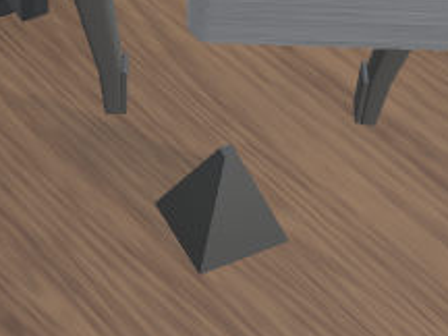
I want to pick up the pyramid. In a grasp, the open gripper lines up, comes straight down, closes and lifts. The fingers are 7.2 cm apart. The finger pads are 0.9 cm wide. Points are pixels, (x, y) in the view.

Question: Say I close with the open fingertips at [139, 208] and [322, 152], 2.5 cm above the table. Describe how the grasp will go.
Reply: It's held firmly, and lifts cleanly.
